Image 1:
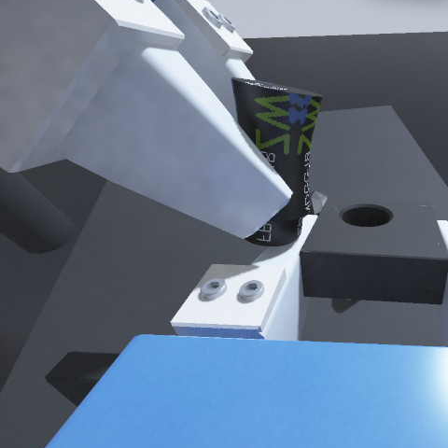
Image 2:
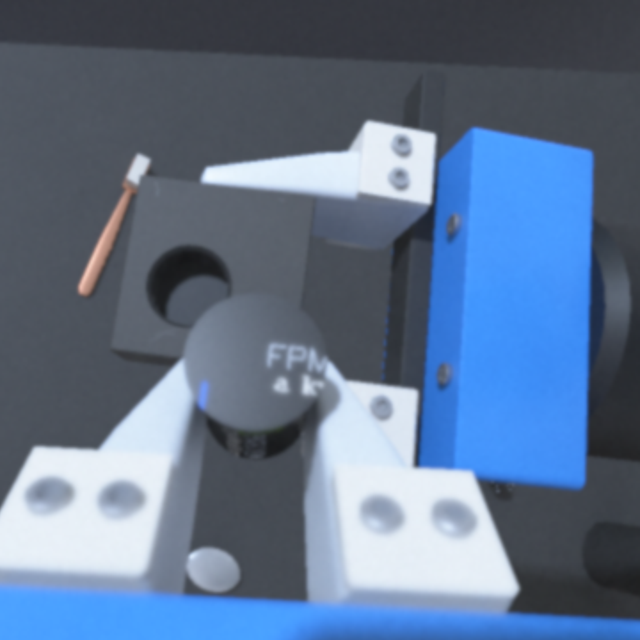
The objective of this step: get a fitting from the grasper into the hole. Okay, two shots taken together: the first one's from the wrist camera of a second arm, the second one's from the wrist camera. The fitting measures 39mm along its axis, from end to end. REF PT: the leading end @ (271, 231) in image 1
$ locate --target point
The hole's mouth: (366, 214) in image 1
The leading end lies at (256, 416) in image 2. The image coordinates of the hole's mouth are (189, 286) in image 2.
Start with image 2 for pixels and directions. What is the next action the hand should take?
Swing the fitting's back end 9.1 degrees down in the image, pivoting on its leading end. Shift the fitting 14.9 mm left and 28.6 mm up in the image. Then push it straight in.
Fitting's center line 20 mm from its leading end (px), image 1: (274, 165)
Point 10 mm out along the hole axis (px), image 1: (366, 187)
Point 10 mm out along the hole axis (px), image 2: (183, 272)
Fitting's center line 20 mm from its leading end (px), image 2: (256, 392)
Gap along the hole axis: 1.4 mm
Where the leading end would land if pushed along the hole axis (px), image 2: (256, 416)
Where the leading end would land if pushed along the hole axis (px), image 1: (271, 236)
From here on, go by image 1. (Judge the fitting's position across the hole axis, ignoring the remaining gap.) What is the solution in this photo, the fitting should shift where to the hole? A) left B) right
B
